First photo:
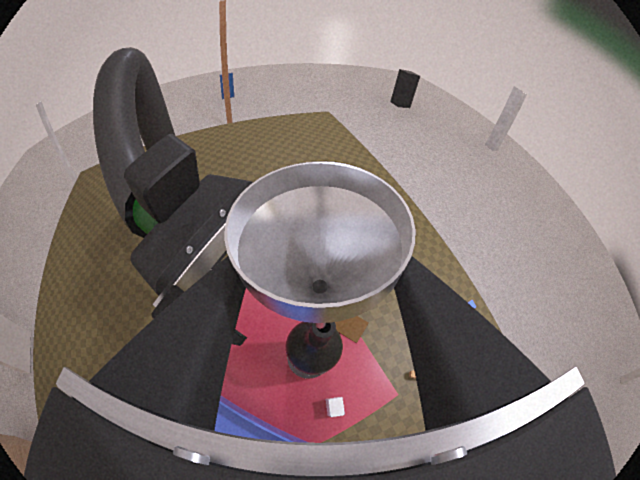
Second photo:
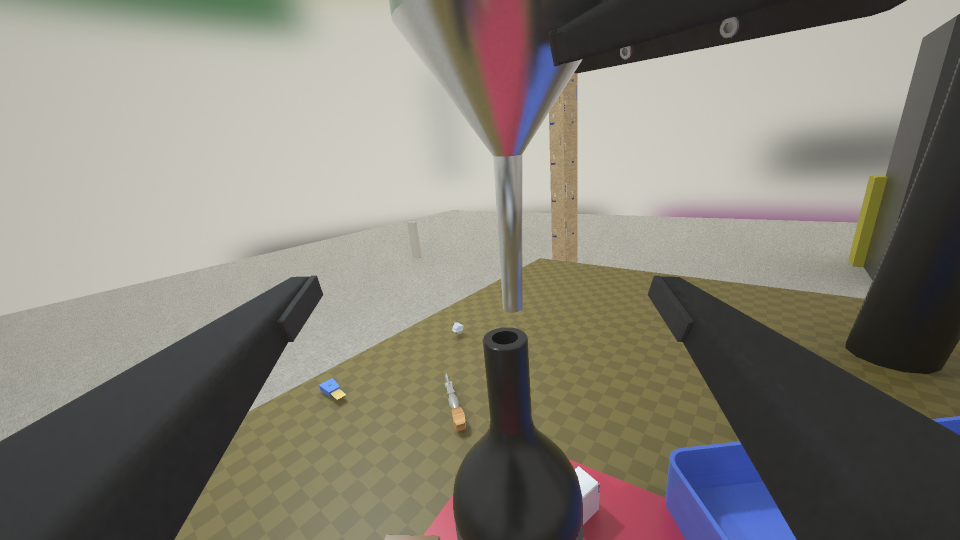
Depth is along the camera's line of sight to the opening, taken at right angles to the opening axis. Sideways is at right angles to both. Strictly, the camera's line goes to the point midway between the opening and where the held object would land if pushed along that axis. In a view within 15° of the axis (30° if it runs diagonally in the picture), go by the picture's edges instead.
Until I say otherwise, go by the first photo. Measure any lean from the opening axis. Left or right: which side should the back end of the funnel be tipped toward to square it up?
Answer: Right

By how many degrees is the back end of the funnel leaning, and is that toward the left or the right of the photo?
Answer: 6°, toward the left.

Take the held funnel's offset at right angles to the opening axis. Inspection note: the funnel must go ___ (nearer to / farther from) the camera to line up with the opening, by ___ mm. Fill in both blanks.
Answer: Farther from, 2.8 mm

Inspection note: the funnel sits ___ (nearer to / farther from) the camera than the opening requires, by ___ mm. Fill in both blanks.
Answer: Nearer to, 2.8 mm

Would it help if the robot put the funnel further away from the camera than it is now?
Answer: Yes

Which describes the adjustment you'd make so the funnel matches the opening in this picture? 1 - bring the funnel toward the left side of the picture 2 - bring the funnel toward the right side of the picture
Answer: 2
